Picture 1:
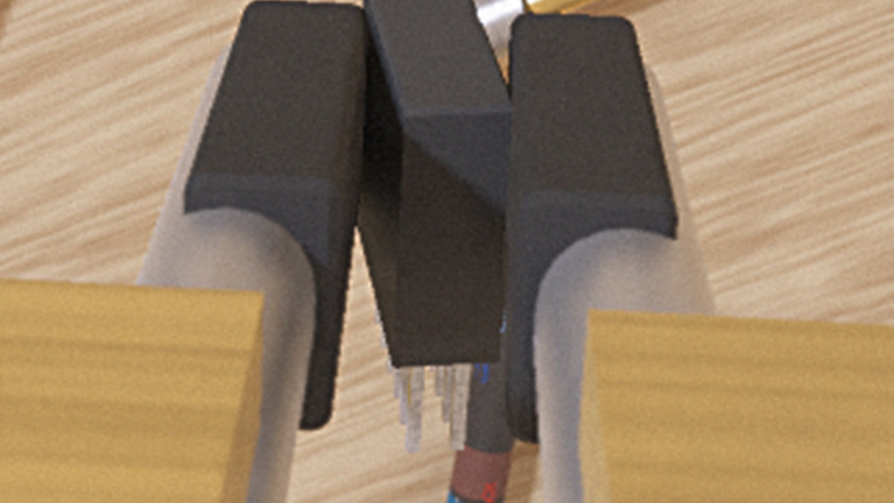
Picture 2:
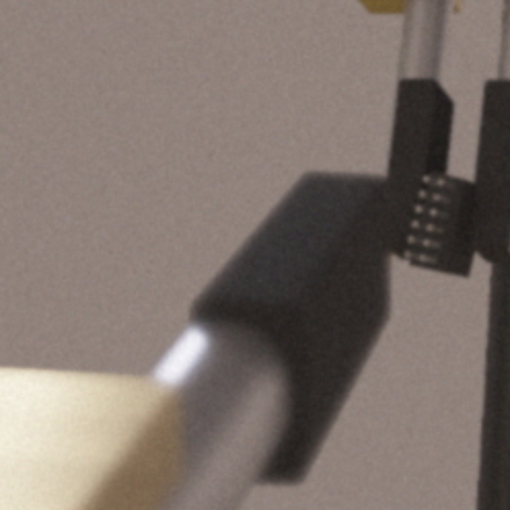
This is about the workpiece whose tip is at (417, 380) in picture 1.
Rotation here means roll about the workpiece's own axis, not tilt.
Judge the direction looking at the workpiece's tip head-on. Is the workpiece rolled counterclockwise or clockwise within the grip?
clockwise
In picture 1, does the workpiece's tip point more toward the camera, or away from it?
away
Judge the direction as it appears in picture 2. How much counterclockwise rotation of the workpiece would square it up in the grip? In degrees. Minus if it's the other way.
11
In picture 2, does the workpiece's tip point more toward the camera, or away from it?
toward
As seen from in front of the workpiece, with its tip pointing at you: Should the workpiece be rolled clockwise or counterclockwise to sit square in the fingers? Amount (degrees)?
counterclockwise, 11°
